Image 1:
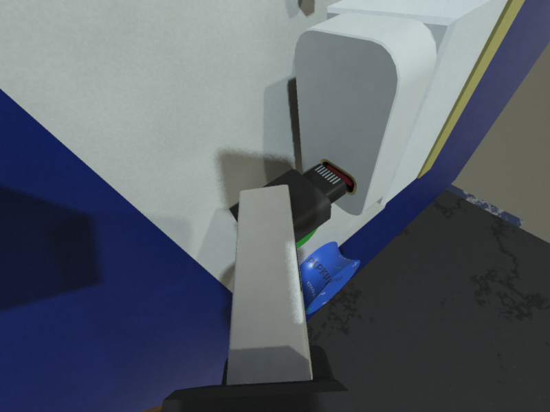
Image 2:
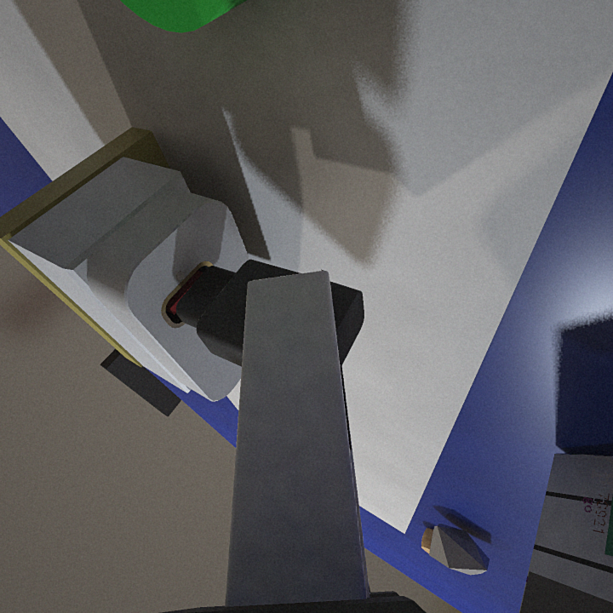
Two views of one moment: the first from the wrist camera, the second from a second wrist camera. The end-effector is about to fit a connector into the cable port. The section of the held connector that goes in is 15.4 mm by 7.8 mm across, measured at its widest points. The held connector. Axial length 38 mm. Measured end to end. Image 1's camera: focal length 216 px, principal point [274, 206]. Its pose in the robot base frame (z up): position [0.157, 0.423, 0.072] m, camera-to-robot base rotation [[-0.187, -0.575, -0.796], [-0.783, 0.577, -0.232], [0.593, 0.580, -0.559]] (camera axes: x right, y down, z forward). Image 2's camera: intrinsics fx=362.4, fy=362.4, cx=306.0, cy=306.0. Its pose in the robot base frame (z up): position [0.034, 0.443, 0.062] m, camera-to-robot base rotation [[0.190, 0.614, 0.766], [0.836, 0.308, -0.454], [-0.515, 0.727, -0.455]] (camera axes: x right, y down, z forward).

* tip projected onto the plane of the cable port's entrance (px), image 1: [335, 175]
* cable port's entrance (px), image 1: [337, 176]
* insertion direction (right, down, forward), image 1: [0.79, -0.55, 0.27]
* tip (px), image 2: [199, 294]
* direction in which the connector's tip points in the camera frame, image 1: [0.81, -0.54, 0.21]
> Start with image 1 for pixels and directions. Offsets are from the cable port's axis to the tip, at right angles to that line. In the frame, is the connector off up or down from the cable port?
up
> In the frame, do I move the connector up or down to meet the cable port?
down
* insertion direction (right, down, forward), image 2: [-0.84, -0.33, 0.42]
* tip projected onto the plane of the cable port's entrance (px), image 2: [193, 291]
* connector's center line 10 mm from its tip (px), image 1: [311, 192]
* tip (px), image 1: [331, 178]
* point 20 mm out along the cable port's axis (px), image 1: [296, 206]
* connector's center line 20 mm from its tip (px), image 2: [267, 318]
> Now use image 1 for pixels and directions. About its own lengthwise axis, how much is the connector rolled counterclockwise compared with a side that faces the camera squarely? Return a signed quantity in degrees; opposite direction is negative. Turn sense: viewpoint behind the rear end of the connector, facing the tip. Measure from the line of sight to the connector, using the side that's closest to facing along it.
33
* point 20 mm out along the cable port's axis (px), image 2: [256, 323]
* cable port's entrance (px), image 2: [191, 294]
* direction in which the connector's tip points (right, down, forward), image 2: [-0.86, -0.28, 0.42]
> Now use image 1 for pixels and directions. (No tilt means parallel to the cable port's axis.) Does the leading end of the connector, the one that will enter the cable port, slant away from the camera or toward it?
toward
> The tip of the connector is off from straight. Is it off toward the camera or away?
toward
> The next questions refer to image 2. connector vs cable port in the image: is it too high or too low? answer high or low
high
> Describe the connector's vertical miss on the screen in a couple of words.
Too far up
